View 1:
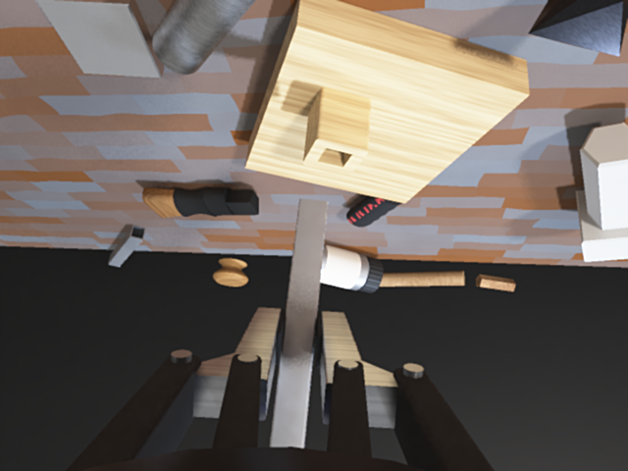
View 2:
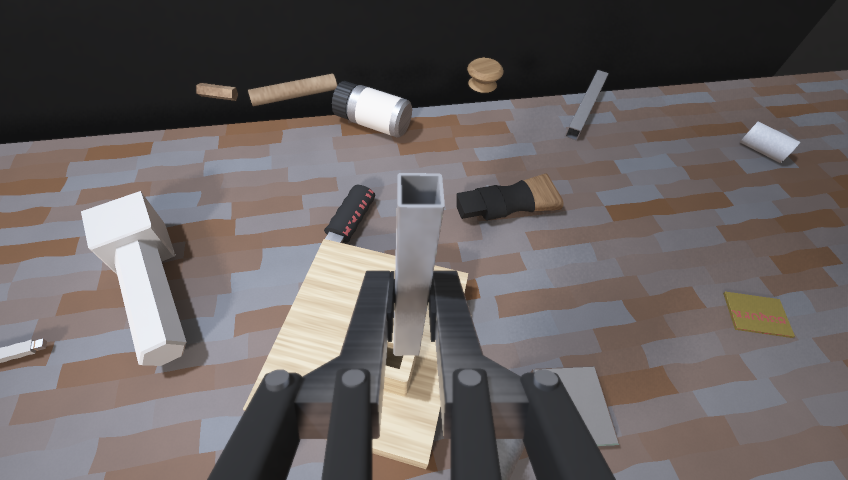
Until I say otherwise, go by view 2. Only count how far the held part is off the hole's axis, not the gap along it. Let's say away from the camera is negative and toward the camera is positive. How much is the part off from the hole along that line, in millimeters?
+3.3 mm
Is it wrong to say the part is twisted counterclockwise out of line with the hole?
No
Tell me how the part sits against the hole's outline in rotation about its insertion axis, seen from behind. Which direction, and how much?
Counterclockwise, 16 degrees
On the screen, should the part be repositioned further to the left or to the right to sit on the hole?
It should be repositioned further to the left.
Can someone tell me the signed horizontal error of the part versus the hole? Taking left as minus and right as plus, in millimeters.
+6.2 mm
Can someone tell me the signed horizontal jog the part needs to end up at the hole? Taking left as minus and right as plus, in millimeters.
-6.2 mm
